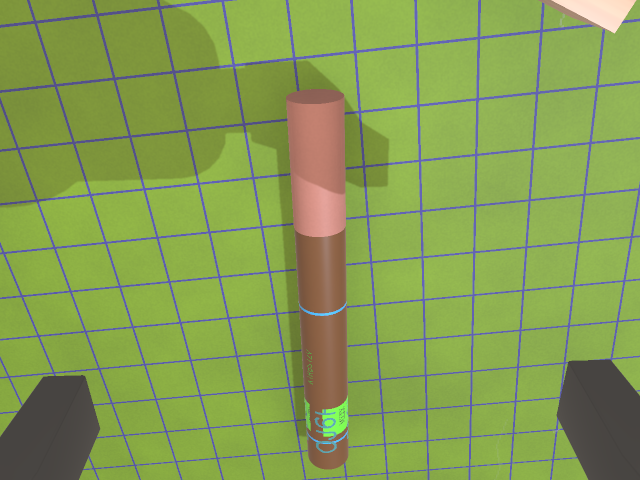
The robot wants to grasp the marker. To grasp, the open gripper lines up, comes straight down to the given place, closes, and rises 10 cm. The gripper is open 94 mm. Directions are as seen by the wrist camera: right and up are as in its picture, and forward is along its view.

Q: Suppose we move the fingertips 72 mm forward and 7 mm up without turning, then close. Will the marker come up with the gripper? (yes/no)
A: no
